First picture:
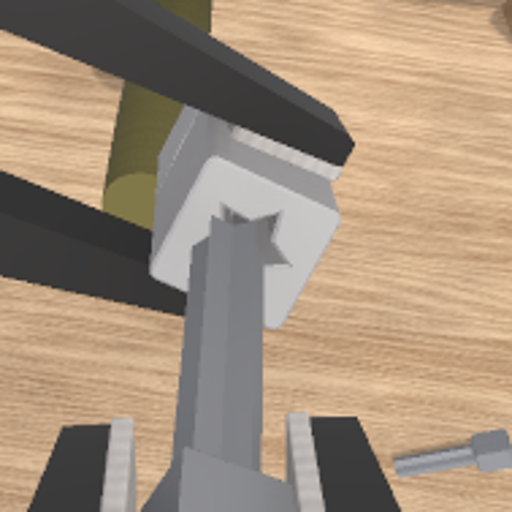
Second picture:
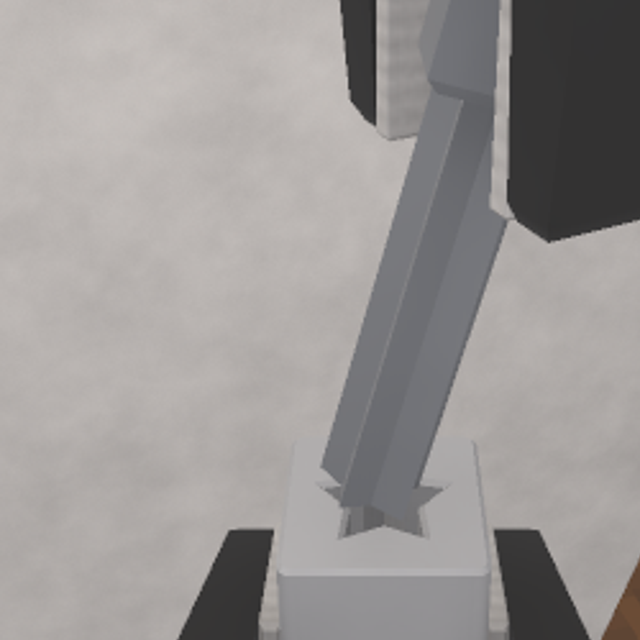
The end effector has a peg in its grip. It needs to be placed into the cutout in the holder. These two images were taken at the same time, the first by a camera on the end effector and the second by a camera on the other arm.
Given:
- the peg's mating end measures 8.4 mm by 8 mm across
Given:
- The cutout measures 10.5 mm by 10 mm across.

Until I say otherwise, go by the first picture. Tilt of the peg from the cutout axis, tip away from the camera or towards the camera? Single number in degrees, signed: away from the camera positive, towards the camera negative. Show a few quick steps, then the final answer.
If it were straight, the peg would be seen about 25° from end-on
It's seen about 40° from end-on
Its tail end leans 40 - 25 = 15° away from the camera, so its tip points towards the camera
Answer: -15
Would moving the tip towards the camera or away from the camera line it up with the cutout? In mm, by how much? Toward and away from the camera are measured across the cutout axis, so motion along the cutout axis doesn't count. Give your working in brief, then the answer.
The first picture: tip at x=229, y=241, cutout at x=245, y=246
The second picture: tip at x=370, y=486, cutout at x=383, y=497
Let g be the gap along the axis, d the offset away from the first picture's camera, and s the offset to the right in the first picture
s ≈ -1.7 mm
In the first picture it looks -0.7 mm out along the axis: 0.43 g + 0.9 d + 0.01 s = -0.7
In the second picture it looks 0.8 mm out along the axis: 0.77 g + 0.33 d + 0.55 s = 0.8
Solving: g = 3.2 mm, d = -2.3 mm
Answer: away, 2.3 mm
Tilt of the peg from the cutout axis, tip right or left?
right
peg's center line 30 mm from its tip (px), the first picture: x=218, y=457
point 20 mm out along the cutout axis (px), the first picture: x=254, y=333
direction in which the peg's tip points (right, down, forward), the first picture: [0.03, -0.52, 0.85]
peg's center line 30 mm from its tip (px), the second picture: x=477, y=146
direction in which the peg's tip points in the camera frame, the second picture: [-0.26, 0.89, 0.37]
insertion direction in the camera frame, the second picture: [0.00, 0.90, 0.43]
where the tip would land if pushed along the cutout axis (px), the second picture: x=370, y=519
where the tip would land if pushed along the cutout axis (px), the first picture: x=228, y=229
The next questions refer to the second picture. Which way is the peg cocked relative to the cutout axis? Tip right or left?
left
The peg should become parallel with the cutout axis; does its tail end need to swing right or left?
left
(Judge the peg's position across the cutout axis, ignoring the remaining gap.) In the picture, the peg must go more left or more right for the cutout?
More right
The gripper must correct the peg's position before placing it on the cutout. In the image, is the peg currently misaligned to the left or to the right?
To the left
